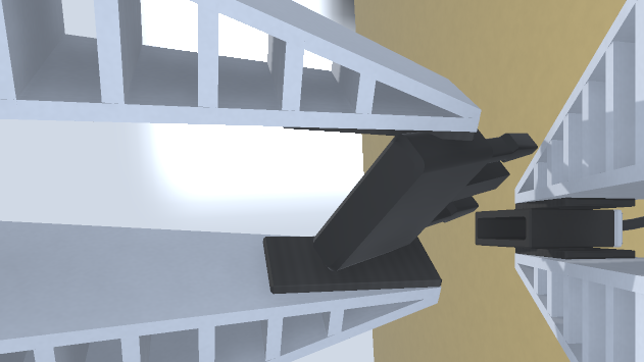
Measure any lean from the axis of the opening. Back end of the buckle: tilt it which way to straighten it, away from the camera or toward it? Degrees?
Away from the camera, 33°
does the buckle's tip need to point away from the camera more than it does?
no
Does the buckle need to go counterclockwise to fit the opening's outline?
No
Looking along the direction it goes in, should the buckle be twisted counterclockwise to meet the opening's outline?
No.
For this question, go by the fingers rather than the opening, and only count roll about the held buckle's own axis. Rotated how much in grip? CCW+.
-28°
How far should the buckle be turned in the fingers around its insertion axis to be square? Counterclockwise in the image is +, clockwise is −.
28°
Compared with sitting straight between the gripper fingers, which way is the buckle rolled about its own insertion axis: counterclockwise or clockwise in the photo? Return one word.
clockwise
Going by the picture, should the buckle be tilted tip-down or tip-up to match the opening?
tip-down
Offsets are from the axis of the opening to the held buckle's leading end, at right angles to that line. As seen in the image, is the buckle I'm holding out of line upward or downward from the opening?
upward
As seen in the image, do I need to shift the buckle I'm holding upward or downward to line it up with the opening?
downward
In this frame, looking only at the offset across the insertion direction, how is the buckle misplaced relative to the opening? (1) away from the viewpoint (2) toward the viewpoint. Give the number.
2
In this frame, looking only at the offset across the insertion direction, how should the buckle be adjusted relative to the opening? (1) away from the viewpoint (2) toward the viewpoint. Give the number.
1
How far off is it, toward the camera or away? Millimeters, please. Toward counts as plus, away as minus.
+14.1 mm
